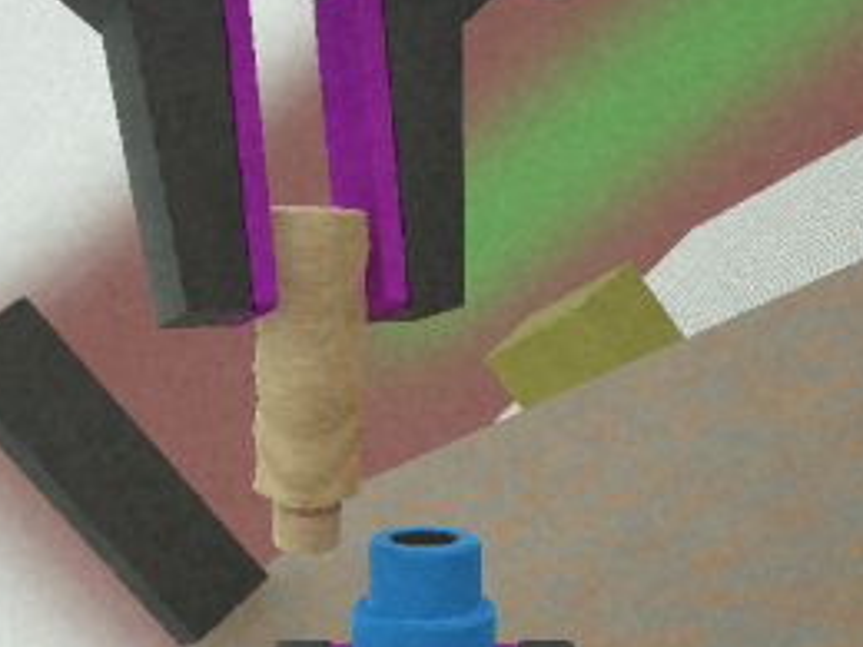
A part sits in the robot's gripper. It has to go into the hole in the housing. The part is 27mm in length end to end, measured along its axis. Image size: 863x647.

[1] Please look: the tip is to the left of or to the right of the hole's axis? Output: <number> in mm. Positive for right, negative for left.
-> -10
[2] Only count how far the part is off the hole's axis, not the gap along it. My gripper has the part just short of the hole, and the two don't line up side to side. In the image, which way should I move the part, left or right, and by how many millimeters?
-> Right, 10 mm
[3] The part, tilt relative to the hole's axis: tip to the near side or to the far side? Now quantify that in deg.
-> far side, 5°
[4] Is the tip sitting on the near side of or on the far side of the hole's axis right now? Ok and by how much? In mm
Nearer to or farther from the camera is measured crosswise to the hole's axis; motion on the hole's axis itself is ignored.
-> near side, 3 mm
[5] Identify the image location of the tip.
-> [307, 544]
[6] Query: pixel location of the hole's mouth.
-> [424, 537]
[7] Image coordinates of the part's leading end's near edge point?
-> [305, 554]
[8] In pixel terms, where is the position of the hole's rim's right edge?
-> [456, 537]
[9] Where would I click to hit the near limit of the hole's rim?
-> [425, 545]
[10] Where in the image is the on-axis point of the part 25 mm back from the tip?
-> [312, 241]
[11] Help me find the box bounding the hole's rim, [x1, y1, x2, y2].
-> [391, 530, 456, 545]
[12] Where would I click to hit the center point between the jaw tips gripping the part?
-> [313, 316]
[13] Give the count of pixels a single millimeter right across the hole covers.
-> 11.4
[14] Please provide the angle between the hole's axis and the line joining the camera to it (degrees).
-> 76°
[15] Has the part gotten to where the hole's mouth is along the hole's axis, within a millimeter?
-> yes
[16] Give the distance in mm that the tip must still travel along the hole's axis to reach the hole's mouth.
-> 0 mm
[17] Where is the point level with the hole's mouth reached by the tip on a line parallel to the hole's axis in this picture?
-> [307, 548]
